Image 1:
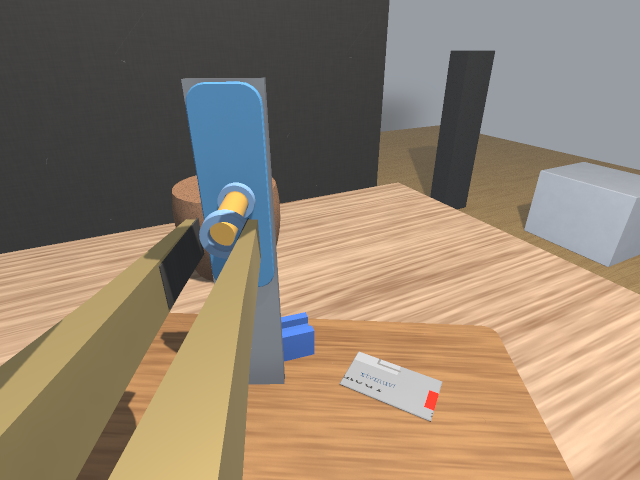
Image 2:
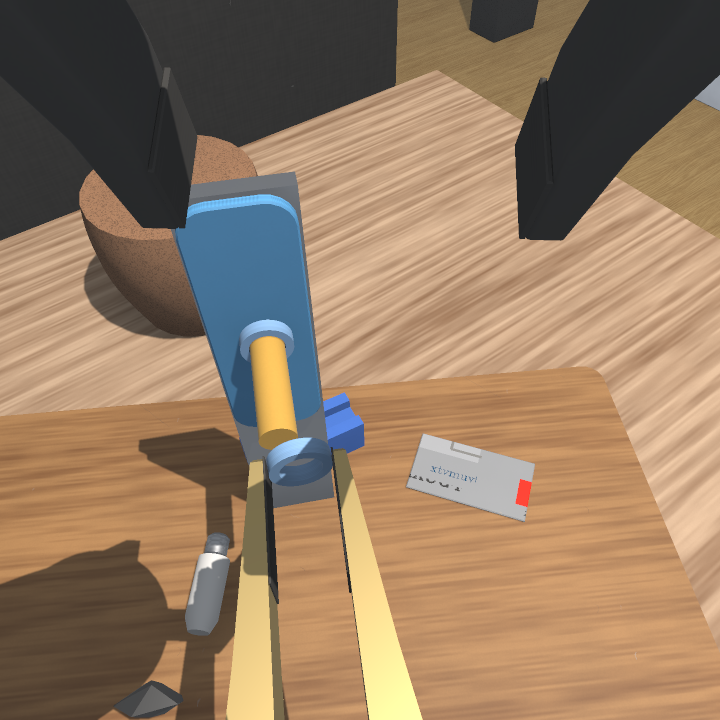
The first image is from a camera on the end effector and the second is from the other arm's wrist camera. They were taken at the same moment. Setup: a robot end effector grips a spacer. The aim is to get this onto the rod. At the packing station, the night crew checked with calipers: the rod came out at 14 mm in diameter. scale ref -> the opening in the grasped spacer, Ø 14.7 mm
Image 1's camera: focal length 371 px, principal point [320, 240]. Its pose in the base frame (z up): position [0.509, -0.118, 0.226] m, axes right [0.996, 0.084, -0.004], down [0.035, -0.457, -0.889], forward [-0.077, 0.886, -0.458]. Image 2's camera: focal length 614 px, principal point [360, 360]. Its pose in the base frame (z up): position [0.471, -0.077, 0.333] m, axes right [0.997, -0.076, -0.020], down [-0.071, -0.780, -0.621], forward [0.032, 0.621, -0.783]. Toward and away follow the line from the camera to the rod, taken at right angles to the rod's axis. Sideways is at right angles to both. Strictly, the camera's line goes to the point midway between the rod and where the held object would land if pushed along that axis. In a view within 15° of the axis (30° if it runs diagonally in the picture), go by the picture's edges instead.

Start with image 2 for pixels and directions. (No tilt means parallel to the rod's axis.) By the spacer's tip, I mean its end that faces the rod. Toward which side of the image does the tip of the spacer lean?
Left

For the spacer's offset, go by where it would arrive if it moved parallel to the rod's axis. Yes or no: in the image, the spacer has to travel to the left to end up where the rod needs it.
Yes

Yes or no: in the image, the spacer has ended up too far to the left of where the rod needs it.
No

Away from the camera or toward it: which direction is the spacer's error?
Toward the camera.

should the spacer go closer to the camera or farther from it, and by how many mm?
farther from the camera, 8.3 mm
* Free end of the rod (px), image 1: [220, 235]
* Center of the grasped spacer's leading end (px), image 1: [226, 231]
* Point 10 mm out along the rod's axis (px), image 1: [215, 245]
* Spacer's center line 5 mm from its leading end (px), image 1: [224, 236]
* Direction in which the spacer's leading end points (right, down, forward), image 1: [-0.08, -0.47, 0.88]
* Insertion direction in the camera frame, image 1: [-0.02, -0.46, 0.89]
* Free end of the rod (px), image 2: [278, 439]
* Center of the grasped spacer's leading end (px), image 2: [298, 454]
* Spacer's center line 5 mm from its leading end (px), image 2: [300, 467]
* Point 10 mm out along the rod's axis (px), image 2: [281, 464]
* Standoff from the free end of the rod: 12.2 mm
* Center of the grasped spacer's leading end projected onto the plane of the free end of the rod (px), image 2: [293, 424]
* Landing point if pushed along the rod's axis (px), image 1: [231, 220]
